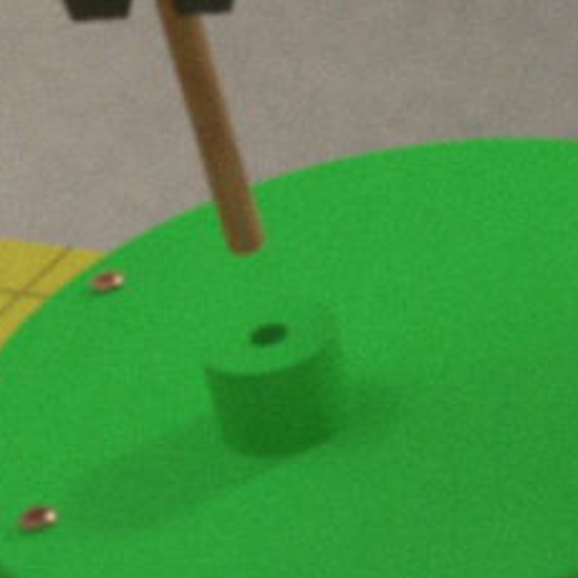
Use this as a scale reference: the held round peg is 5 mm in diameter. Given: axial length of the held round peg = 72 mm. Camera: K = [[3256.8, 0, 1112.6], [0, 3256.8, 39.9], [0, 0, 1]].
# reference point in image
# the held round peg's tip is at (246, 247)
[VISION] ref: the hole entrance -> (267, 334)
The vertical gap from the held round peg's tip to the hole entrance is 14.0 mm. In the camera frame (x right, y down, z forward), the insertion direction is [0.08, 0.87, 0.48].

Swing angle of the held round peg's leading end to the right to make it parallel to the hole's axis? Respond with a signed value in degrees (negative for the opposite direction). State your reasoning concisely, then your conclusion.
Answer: Leading end at (246, 247)
30 mm back along its center line: (190, 51)
If it were straight, that would be at (198, 50)
The difference has a component of 8.9 px to the left
At about 8.09 px/mm, that's 8.9 / 8.09 = 1.1 mm
Its upper end leans asin(1.1 / 30) = 2° that way, so its leading end points to the right
Answer: -2
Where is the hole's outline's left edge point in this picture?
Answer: (247, 339)
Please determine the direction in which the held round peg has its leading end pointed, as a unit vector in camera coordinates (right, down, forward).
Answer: [0.11, 0.87, 0.49]
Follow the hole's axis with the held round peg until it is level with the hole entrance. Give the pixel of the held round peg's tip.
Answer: (268, 334)
